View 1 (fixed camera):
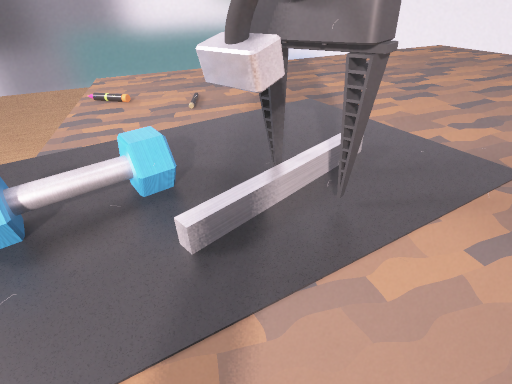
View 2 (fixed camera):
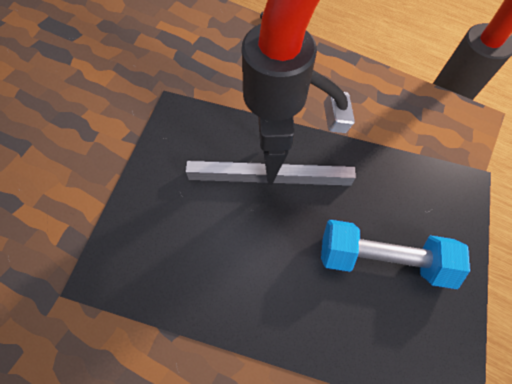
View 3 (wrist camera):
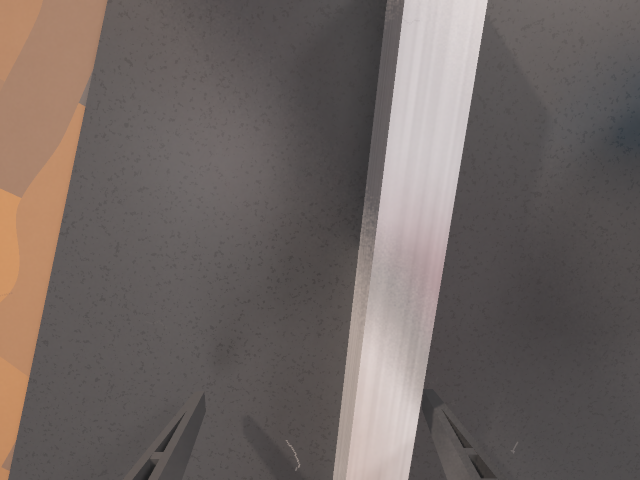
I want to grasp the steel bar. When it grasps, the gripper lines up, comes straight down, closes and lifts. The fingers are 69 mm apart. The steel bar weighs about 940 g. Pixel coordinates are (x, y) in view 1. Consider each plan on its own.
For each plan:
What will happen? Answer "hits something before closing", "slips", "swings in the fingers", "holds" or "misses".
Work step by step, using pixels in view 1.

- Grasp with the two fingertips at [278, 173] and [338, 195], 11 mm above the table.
Way in: clear.
The fingers overlap it by 16 mm from their tips.
Width at the pads: 19 mm
Once gripped, the pads press on it about 5° from head-on.
Weight: about 940 g
Center of mass: [289, 176], 2 mm horizontally from the middle of where it's gripped
The pads can hold that.
Answer: holds

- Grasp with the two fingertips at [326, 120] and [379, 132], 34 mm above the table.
Way in: clear.
Between the pads: nothing. They close 7 mm short of it.
Answer: misses

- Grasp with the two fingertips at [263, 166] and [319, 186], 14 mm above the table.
Way in: clear.
The fingers overlap it by 13 mm from their tips.
Width at the pads: 18 mm
Once gripped, the pads press on it about 5° from head-on.
Weight: about 940 g
Center of mass: [289, 176], 1 mm horizontally from the middle of where it's gripped
The pads can hold that.
Answer: holds

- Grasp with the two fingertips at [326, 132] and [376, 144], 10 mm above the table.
Way in: clear.
Between the pads: nothing. They close 4 mm to the side of it.
Answer: misses

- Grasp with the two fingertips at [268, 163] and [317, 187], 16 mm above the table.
Way in: clear.
The fingers overlap it by 11 mm from their tips.
Width at the pads: 18 mm
Once gripped, the pads press on it about 5° from head-on.
Weight: about 940 g
Center of mass: [289, 176], 1 mm horizontally from the middle of where it's gripped
The pads can hold that.
Answer: holds

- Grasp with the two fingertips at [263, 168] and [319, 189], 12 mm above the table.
Way in: clear.
The fingers overlap it by 15 mm from their tips.
Width at the pads: 18 mm
Once gripped, the pads press on it about 5° from head-on.
Weight: about 940 g
Center of mass: [289, 176], 1 mm horizontally from the middle of where it's gripped
The pads can hold that.
Answer: holds
